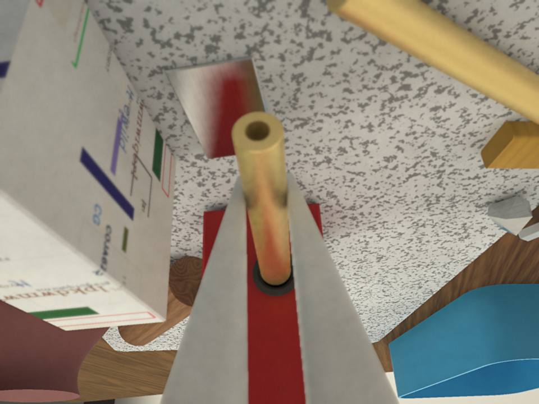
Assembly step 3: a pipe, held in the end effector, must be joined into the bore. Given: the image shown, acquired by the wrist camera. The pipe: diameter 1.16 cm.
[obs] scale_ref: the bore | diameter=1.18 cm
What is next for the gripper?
It's lined up and straight, so slide it straight in.
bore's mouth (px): [275, 272]
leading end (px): [275, 270]
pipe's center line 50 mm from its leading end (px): [267, 207]
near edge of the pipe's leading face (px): [277, 284]
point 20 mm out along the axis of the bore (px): [273, 251]
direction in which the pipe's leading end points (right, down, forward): [0.06, 0.49, 0.87]
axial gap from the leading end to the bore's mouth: 2 mm
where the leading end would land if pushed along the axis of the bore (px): [275, 271]
